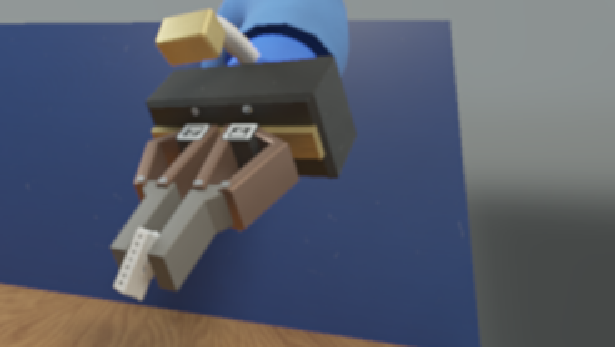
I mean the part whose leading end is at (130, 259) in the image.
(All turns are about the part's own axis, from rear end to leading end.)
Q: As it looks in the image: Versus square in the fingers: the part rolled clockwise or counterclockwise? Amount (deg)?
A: 17° clockwise
